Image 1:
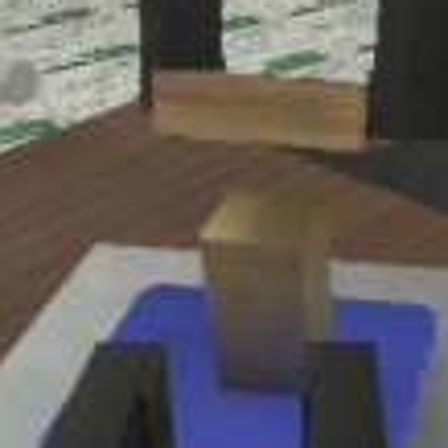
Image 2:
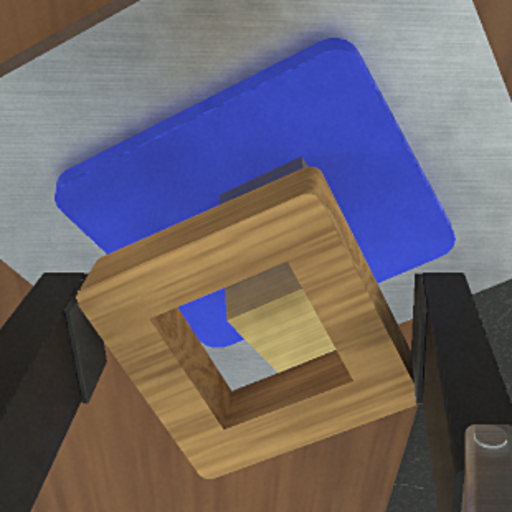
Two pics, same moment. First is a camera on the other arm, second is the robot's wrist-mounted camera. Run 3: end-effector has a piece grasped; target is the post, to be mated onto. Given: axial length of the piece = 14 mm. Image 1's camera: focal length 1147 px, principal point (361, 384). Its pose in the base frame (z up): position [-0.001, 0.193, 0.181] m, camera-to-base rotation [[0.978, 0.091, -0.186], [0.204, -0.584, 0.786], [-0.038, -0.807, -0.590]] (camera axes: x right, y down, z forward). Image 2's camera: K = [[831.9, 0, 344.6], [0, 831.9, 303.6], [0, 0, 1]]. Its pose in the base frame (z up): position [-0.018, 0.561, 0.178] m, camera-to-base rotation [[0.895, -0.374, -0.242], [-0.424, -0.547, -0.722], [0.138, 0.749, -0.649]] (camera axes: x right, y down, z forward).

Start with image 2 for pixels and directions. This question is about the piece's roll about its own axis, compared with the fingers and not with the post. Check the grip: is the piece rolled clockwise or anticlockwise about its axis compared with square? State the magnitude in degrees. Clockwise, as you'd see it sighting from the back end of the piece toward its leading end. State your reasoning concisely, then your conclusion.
Across its leading end, its midline runs from (155, 357) to (371, 269)
Square in the fingers, that would run from (138, 314) to (381, 314)
So it's rolled about 25° anticlockwise
Answer: anticlockwise, 25°

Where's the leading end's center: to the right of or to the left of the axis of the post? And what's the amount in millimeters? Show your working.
Leading end at (260, 314), post at (298, 329)
Gap along the axis ≈ 10.8 mm
Pushed straight on, it lands at (256, 276)
Its miss has a component of 35.8 px to the left
Scale that way ≈ 4.48 px/mm
Offset = 35.8 / 4.48 = 8.0 mm
Answer: left, 8.0 mm

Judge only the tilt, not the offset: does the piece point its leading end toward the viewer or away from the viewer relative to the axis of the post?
away

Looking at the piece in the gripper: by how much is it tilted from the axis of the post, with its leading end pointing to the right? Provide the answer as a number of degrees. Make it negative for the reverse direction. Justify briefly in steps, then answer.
Leading end at (260, 314)
10 mm back along its center line: (255, 340)
If it were straight, that would be at (263, 352)
The difference has a component of 6.4 px to the left
At about 5.1 px/mm, that's 6.4 / 5.1 = 1.3 mm
Its back end leans asin(1.3 / 10) = 7° that way, so its leading end points to the right
Answer: 7

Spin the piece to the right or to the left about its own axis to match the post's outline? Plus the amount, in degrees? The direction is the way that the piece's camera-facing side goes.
left, 2°

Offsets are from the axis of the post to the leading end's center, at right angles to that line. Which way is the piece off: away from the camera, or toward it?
toward

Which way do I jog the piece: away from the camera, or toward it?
away

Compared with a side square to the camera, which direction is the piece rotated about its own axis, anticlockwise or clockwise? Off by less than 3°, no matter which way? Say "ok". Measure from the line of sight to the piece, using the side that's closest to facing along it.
anticlockwise
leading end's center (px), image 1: (285, 137)
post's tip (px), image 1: (263, 216)
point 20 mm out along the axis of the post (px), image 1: (255, 137)
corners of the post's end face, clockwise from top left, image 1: (229, 190), (325, 196), (300, 245), (198, 238)
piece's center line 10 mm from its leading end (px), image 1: (287, 94)
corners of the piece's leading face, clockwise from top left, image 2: (90, 261), (317, 161), (418, 364), (213, 441)
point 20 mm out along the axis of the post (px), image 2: (307, 399)
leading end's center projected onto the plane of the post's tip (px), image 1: (289, 177)

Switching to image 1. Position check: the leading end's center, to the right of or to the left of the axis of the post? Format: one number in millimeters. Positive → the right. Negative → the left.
7.0
